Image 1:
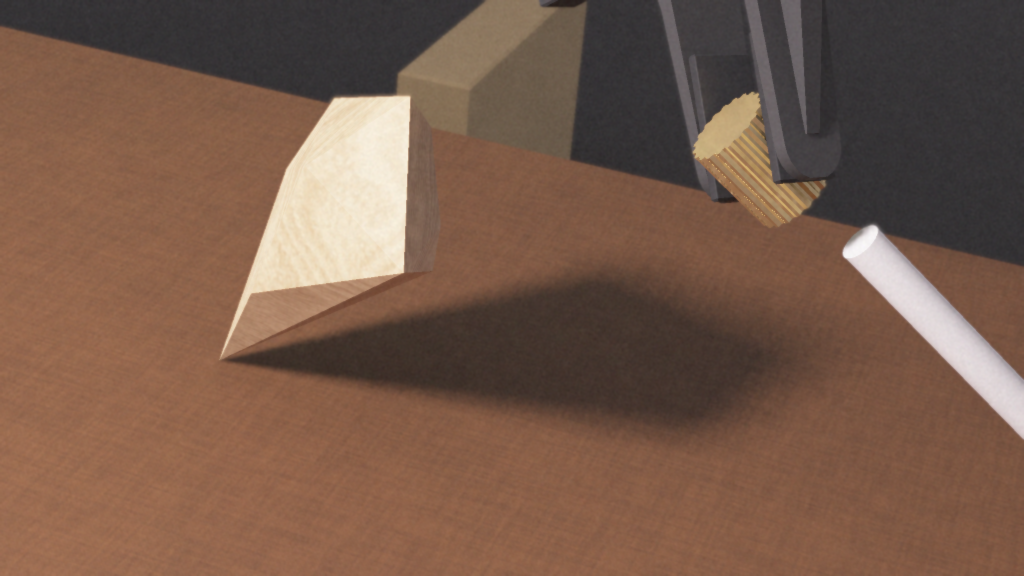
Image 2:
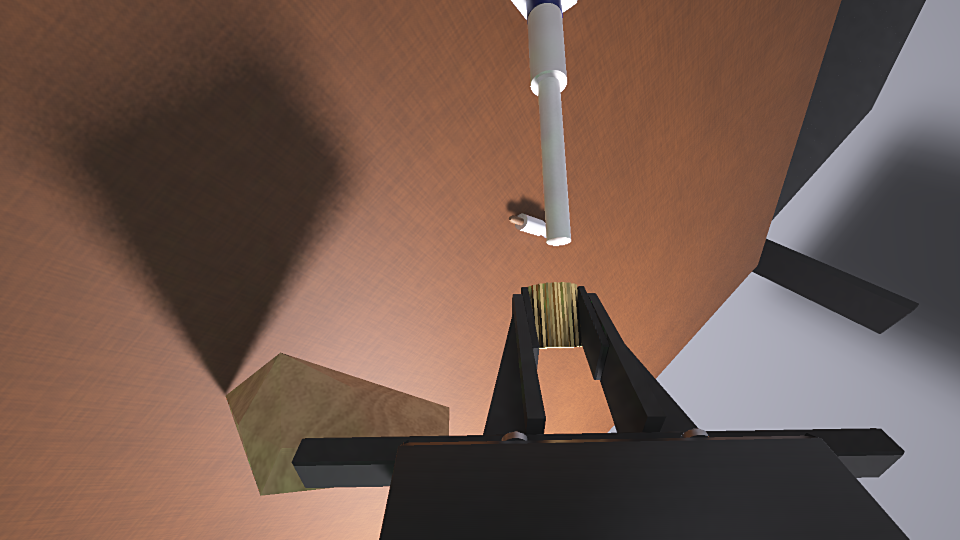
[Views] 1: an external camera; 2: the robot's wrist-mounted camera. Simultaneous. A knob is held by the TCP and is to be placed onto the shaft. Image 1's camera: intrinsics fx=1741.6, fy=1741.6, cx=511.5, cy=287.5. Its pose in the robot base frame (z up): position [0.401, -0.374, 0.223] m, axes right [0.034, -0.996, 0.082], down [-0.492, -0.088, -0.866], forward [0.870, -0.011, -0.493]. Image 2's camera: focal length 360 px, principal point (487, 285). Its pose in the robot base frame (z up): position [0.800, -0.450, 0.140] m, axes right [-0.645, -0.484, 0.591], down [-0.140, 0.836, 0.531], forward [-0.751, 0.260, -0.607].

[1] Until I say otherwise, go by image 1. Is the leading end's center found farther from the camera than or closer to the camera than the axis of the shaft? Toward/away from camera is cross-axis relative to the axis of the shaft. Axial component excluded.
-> farther
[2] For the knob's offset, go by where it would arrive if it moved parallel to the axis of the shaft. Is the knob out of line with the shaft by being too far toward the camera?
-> No
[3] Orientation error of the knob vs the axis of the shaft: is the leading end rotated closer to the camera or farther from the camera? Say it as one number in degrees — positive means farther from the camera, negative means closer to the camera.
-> 1
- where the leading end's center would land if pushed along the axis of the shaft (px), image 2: (548, 242)
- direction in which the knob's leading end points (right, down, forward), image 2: [-0.03, -0.98, 0.19]
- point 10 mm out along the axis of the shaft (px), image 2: (560, 270)
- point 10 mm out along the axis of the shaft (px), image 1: (826, 207)
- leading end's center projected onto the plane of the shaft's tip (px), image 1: (846, 247)
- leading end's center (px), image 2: (551, 287)
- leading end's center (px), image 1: (795, 194)
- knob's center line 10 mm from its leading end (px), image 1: (760, 159)
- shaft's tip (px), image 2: (558, 241)
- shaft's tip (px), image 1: (860, 241)
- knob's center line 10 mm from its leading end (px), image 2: (553, 317)
